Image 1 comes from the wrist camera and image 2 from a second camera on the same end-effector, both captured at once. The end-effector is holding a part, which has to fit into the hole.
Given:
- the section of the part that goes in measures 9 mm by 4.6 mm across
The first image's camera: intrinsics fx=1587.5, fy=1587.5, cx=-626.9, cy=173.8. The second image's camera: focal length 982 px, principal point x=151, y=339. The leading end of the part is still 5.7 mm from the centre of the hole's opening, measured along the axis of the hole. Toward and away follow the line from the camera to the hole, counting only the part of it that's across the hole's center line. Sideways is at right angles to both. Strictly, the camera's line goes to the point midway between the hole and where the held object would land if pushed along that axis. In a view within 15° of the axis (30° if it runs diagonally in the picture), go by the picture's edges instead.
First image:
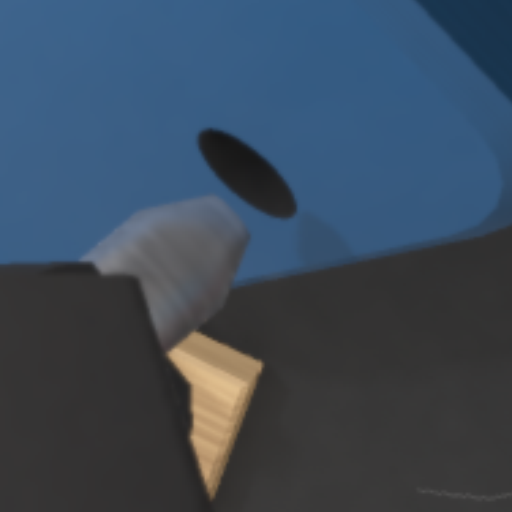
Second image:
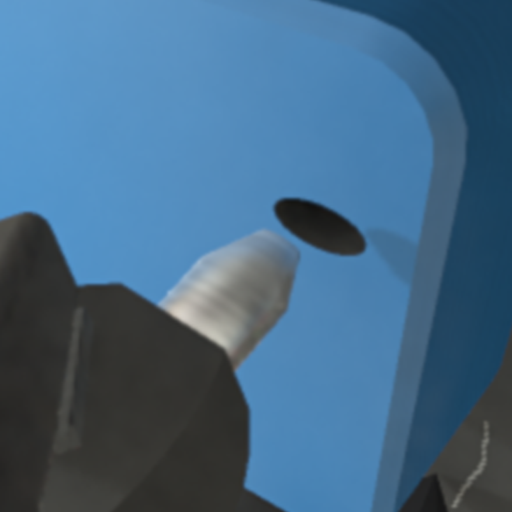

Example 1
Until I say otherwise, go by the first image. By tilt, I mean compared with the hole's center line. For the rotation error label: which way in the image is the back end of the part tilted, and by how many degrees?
Left, 13°
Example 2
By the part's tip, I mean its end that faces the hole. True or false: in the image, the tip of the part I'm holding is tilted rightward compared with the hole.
True
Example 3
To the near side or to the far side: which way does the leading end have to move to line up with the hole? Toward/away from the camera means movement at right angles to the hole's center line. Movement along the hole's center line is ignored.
far side
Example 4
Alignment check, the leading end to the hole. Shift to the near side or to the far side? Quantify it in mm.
2.0 mm to the far side
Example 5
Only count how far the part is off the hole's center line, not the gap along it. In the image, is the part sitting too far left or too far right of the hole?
Right
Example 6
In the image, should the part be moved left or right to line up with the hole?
Left
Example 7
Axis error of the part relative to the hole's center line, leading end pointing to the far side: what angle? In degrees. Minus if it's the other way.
-12
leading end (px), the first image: x=230, y=217
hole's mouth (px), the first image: x=246, y=173
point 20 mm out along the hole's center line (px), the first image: x=112, y=362
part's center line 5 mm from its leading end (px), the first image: x=178, y=260
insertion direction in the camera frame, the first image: [0.66, -0.66, 0.35]
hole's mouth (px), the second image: x=318, y=226
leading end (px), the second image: x=280, y=242
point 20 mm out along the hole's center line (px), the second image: x=177, y=366
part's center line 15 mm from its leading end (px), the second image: x=161, y=376
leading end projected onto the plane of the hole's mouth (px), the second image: x=317, y=206
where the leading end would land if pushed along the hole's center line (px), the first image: x=267, y=164
